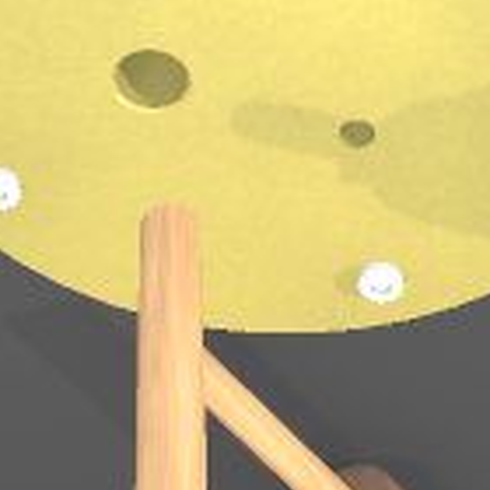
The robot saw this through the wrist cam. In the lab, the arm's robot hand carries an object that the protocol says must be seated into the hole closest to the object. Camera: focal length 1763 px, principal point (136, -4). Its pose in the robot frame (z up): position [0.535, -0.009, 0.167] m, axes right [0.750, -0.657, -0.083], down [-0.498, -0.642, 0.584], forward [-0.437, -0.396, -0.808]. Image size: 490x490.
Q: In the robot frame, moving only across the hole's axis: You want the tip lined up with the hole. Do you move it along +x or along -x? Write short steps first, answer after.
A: Move right ≈ -3.4 mm, along [0.70, -0.71, 0.00]
Move farther from the camera ≈ 0.1 mm, along [-0.71, -0.70, 0.00]
x: -3.4 × 0.7 + 0.1 × -0.71 = -2.5 mm
Final answer: -x
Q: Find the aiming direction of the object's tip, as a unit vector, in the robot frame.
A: [-0.12, -0.04, -0.99]
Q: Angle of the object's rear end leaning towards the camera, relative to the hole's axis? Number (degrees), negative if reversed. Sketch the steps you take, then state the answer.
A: If it were straight, the object would be seen about 43° from end-on
It's seen about 37° from end-on
Its rear end leans 43 - 37 = 6° closer to the camera, so its tip points farther from the camera
Final answer: +6
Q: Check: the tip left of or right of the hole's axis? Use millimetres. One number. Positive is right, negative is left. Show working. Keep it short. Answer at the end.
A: Tip at (169, 227), hole at (150, 82)
Gap along the axis ≈ 21.3 mm
Pushed straight in, it lands at (183, 84)
Its miss has a component of 33.1 px right
Scale that way ≈ 9.74 px/mm
Offset = 33.1 / 9.74 = 3.4 mm
Final answer: +3.4
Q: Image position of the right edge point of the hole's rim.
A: (187, 86)
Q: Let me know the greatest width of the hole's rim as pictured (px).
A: 74 px
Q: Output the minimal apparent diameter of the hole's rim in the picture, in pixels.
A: 57 px
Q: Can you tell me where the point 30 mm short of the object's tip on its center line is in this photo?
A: (171, 461)
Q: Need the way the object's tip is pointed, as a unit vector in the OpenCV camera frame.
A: [0.01, -0.49, 0.87]
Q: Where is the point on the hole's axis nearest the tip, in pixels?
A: (133, 224)
